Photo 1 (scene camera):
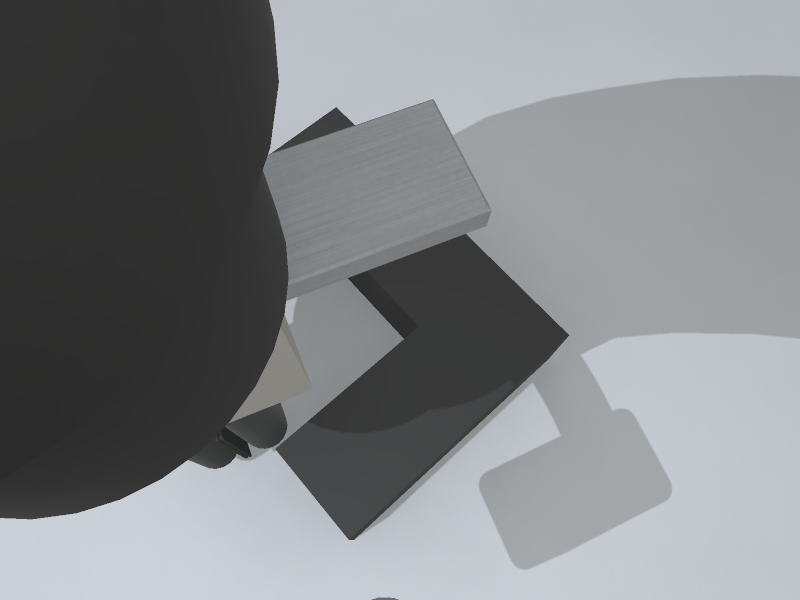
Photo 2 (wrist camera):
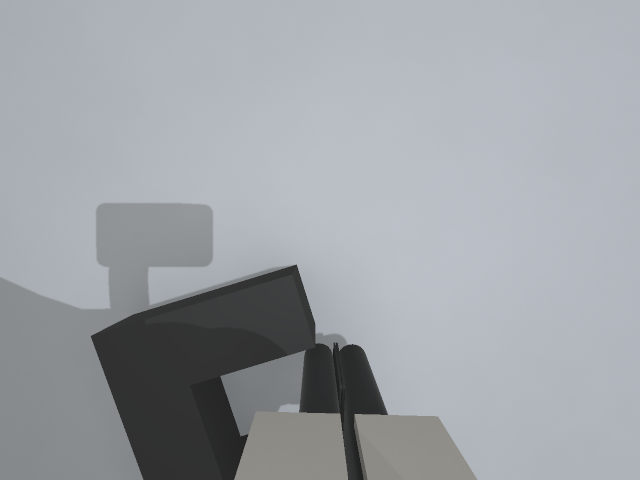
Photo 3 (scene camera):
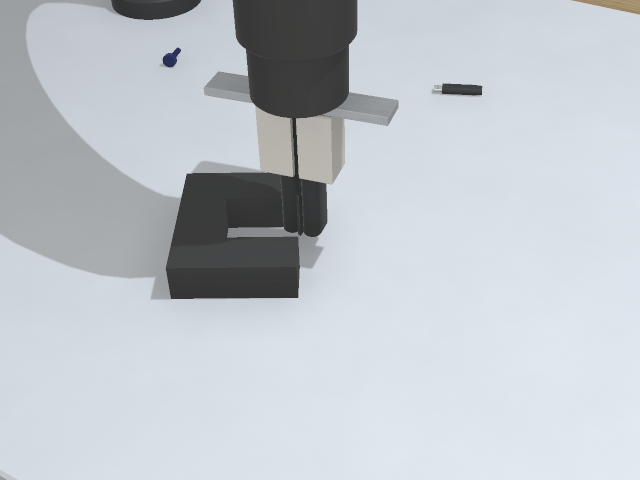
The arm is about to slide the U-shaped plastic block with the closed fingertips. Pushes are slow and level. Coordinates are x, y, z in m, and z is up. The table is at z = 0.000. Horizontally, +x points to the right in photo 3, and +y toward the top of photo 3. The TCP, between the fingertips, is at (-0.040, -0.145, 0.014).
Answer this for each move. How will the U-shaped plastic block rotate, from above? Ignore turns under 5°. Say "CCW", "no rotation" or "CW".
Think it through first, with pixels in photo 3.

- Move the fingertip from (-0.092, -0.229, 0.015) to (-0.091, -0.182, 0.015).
Center of mass: (231, 232)
Path: (217, 312) to (224, 261)
Looking along the push, its line passes 0.001 m left of the center of mass.
That leaves almost no lever to turn it.
Answer: no rotation
